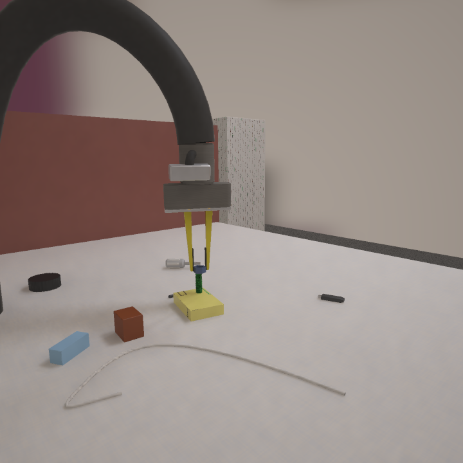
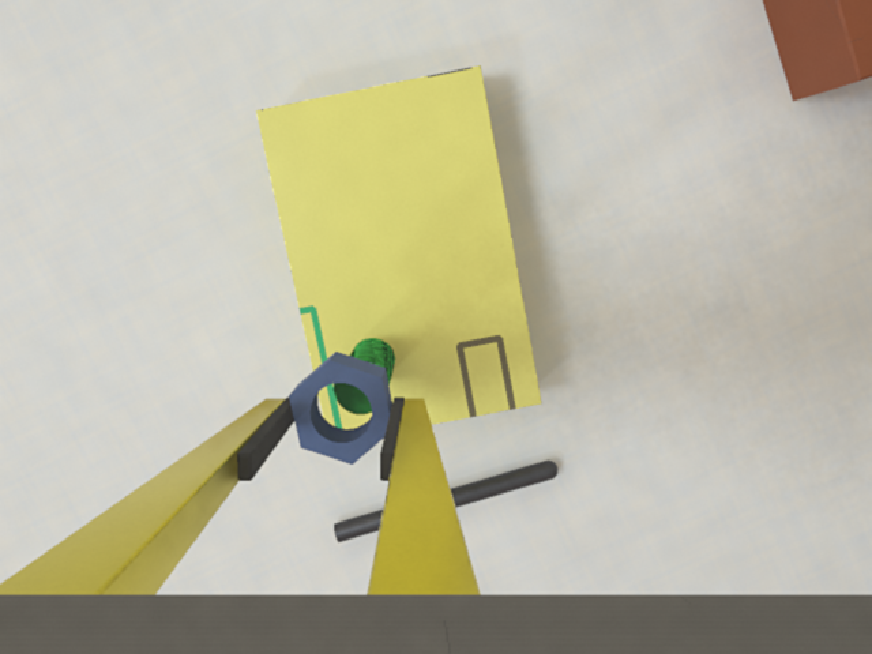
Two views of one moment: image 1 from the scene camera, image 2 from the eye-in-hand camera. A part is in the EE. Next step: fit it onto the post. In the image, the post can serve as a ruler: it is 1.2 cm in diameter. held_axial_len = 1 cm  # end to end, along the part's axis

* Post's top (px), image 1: [198, 273]
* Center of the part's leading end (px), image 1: [199, 272]
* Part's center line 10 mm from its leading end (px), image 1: [199, 266]
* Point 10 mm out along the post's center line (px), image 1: [198, 268]
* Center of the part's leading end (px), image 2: [346, 400]
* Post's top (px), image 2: [360, 389]
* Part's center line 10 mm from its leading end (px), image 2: [341, 412]
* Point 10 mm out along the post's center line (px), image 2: [355, 400]
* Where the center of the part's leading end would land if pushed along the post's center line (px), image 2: [348, 398]
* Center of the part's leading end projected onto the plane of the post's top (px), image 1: [199, 273]
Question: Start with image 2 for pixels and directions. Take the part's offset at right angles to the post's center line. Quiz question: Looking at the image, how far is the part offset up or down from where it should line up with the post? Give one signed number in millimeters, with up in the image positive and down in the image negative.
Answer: -2 mm
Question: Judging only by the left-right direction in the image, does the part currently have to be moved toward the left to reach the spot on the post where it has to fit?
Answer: No
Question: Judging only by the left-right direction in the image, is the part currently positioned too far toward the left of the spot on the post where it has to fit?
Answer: Yes
